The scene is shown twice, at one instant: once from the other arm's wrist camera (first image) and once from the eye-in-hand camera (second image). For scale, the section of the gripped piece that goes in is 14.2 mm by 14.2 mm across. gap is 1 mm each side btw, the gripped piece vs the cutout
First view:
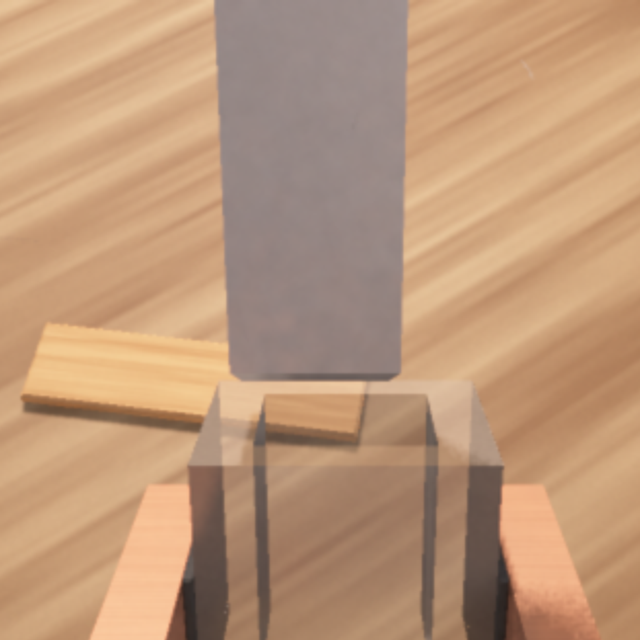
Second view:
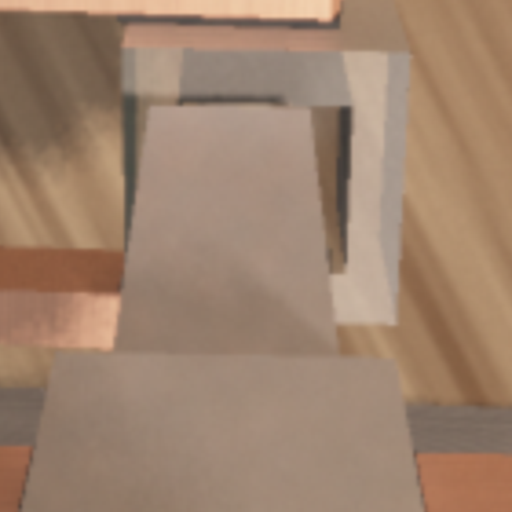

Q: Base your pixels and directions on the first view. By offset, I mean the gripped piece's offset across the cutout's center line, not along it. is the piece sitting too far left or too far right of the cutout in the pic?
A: too far left

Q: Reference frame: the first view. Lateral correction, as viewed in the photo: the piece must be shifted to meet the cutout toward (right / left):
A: Right

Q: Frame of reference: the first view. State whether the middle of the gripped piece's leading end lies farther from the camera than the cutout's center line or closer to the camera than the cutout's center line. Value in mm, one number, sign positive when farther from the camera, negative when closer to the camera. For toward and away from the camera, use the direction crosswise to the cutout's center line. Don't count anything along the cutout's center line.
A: -3

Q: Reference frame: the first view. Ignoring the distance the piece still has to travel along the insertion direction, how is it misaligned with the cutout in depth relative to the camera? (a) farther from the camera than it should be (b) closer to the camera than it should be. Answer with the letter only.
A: b
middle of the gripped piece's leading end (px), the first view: (317, 363)
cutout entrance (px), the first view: (345, 418)
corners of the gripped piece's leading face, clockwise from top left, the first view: (252, 346), (384, 346), (388, 381), (242, 381)
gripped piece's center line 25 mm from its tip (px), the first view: (314, 56)
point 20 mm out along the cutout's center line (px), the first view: (345, 195)
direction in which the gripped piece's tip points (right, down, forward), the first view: [0.00, 0.92, 0.40]
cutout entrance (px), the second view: (263, 190)
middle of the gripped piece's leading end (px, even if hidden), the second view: (228, 181)
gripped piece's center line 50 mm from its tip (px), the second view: (225, 387)
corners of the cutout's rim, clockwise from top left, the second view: (177, 102), (353, 106), (346, 274), (176, 270)
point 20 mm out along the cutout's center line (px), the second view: (265, 257)
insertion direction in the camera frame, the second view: [-0.01, -0.44, 0.90]
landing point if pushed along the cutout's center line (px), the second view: (228, 163)
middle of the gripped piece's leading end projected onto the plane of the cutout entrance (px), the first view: (317, 429)

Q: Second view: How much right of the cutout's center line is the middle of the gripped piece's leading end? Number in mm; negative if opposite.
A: -3

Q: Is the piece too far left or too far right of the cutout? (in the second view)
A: left
